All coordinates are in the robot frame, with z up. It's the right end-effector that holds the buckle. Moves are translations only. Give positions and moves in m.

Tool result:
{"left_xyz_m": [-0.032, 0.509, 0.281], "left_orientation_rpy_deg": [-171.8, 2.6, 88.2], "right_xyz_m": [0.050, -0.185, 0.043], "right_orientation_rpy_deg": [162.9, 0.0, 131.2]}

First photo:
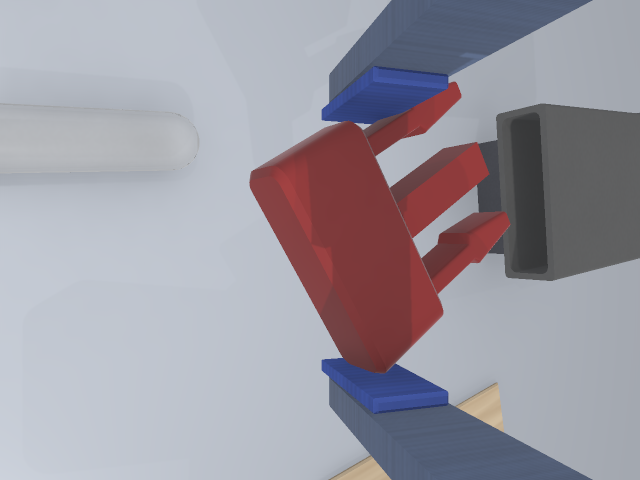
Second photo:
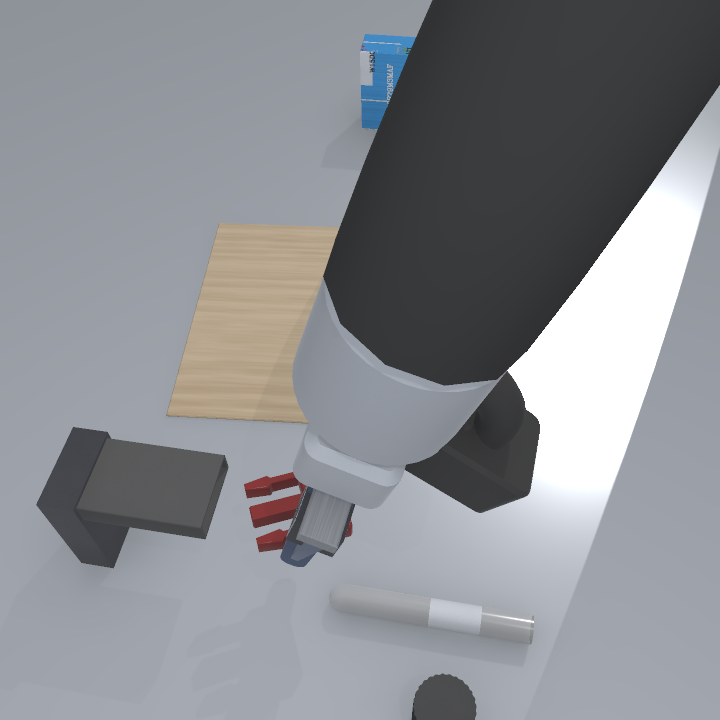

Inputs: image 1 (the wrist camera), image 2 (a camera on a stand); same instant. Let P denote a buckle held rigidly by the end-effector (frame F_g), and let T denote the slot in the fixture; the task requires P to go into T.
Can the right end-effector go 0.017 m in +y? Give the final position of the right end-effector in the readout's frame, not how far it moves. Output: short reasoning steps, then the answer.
Now at [0.050, -0.185, 0.043]
Move by [0.000, 0.017, 0.000]
x: 0.050 + 0.000 = 0.050
y: -0.185 + 0.017 = -0.168
z: 0.043 + 0.000 = 0.043
Answer: [0.050, -0.168, 0.043]
